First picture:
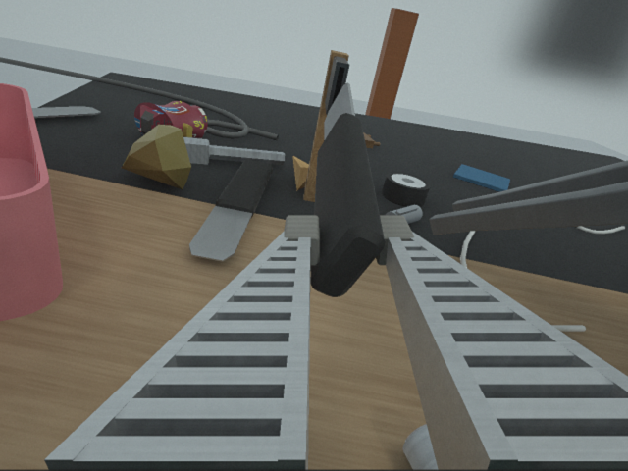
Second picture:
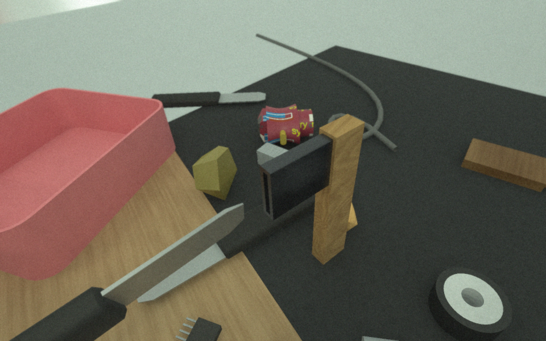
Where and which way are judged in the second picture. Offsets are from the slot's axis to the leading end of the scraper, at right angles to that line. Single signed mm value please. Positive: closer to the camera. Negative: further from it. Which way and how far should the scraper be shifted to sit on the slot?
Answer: 2.3
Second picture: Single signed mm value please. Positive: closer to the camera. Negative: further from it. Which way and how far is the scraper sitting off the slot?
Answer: -2.3
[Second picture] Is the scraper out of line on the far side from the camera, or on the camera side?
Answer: On the far side from the camera, 2.3 mm.
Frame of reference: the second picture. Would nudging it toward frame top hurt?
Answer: No
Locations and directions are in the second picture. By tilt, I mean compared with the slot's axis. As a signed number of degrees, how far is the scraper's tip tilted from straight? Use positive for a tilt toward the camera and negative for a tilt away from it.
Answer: +5°
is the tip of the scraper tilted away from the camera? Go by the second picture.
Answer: no
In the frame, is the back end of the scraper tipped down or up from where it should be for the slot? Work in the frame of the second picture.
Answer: down
